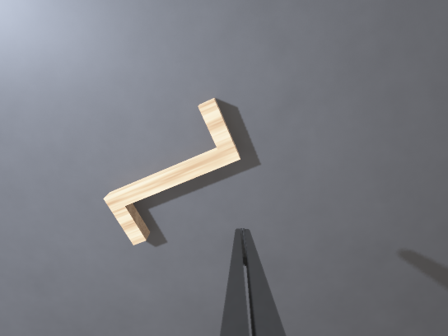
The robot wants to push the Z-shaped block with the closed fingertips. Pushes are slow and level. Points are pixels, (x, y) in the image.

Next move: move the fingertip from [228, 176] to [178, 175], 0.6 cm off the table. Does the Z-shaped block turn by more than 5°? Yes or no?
Yes
